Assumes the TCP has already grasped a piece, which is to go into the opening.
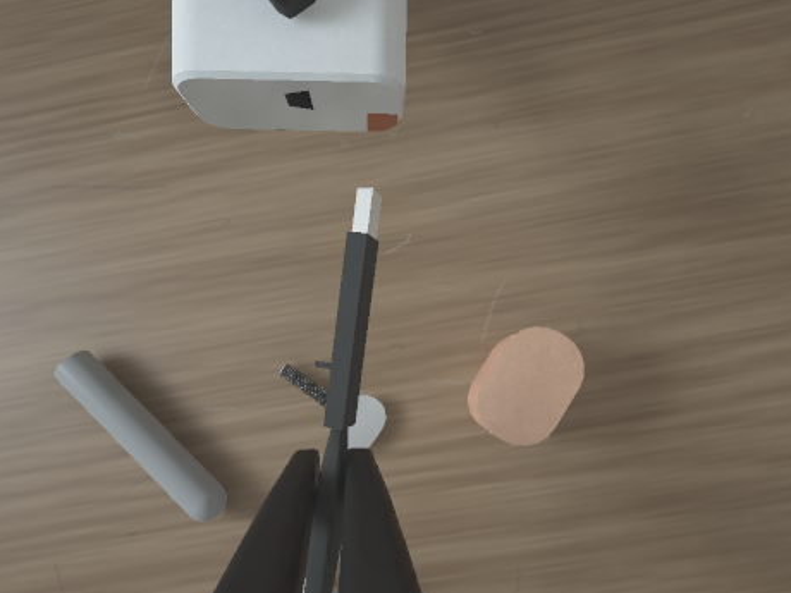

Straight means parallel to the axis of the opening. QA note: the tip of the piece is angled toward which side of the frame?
Right
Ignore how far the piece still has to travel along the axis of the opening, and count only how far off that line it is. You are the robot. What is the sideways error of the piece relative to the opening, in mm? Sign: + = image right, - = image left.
+14 mm
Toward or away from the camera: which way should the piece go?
Toward the camera
